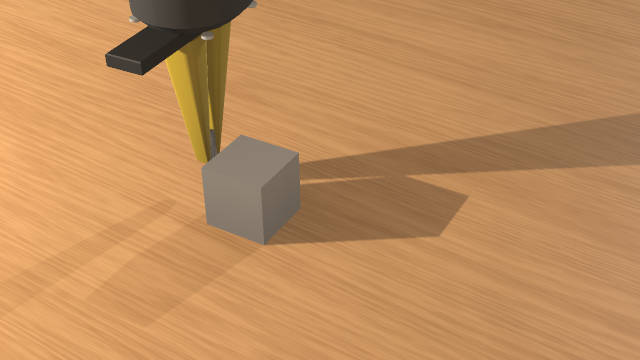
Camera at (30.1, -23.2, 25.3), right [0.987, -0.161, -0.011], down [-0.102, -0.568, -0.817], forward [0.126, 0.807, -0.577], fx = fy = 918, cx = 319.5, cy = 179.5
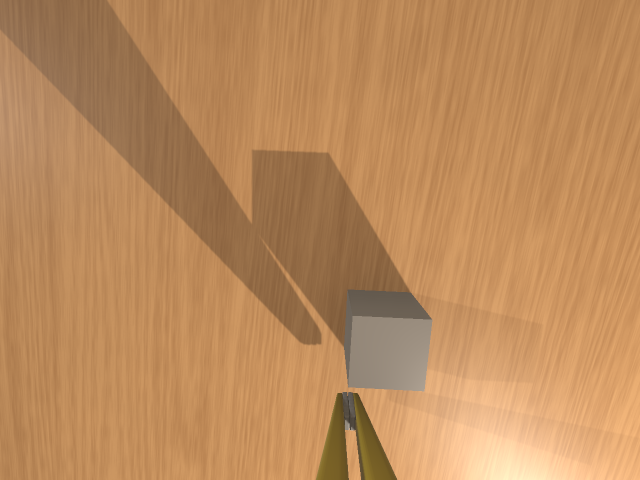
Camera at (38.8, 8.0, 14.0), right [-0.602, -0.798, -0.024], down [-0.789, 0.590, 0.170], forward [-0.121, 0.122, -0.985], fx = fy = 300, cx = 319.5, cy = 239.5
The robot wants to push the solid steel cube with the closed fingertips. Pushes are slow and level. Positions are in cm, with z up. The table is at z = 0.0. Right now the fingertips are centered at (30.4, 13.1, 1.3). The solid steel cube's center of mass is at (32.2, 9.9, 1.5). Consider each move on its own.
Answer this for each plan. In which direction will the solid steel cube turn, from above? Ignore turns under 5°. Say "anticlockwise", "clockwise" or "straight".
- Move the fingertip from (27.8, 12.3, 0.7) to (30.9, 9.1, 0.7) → anticlockwise
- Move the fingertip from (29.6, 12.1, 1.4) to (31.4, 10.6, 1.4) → straight
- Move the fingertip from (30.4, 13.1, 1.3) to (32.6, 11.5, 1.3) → clockwise
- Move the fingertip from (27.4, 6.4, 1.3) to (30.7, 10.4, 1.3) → clockwise
